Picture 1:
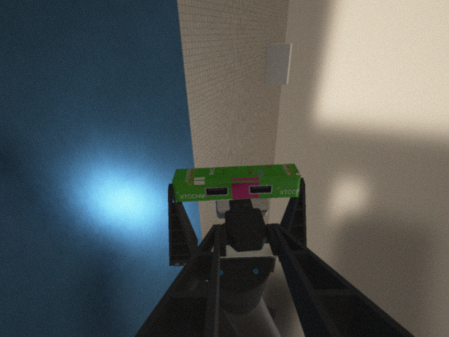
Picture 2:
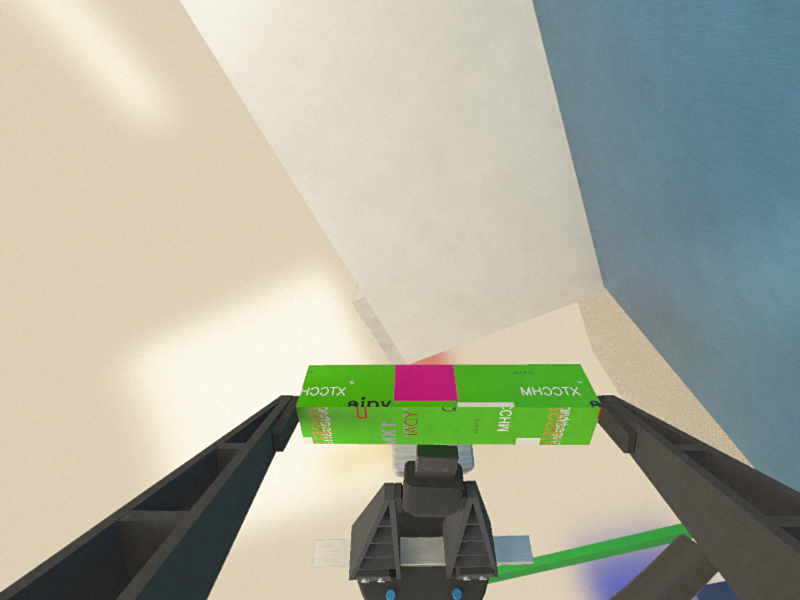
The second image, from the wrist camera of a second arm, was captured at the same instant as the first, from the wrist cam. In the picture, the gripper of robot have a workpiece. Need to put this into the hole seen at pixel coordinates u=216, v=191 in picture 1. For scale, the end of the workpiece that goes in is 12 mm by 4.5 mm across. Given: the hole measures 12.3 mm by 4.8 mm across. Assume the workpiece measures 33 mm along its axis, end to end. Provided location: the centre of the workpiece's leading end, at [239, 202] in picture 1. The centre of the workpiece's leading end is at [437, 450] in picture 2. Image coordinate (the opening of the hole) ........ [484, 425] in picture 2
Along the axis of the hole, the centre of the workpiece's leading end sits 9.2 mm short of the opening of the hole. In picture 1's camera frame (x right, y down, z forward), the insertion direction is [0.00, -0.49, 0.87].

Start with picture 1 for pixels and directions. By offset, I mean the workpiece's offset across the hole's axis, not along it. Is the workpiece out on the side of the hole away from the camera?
Yes
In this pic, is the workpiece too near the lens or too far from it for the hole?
Too far
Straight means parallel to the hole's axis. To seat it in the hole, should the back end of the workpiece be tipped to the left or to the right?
left
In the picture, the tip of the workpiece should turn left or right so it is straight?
right
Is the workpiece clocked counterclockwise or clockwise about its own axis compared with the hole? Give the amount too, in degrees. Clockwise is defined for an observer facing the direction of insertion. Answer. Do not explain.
0°
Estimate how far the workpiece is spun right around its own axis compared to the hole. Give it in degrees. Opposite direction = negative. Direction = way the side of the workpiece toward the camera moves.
0
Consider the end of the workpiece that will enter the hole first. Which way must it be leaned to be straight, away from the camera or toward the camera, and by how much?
Toward the camera, 3°
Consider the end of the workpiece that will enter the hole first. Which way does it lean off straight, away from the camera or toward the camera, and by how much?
Away from the camera, 3°
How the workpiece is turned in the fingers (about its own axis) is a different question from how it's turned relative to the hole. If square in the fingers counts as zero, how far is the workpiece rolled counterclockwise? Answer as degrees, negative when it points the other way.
+2
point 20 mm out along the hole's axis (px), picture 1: [215, 214]
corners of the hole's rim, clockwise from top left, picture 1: [205, 188], [227, 187], [227, 194], [206, 195]
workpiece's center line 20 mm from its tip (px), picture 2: [431, 488]
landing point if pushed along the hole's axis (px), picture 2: [438, 429]
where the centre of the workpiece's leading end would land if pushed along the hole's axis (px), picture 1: [238, 192]
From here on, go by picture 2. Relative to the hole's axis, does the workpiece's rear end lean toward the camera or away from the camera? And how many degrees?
away, 2°
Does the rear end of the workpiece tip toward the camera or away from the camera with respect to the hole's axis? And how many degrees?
away, 2°
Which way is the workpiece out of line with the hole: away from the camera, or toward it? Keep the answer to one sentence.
It is out of line toward the camera.
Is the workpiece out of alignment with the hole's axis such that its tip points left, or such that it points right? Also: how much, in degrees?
right, 4°
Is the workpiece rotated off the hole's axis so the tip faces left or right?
right
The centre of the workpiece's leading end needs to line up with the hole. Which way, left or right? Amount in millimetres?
right, 12.4 mm
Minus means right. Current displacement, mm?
12.4 mm
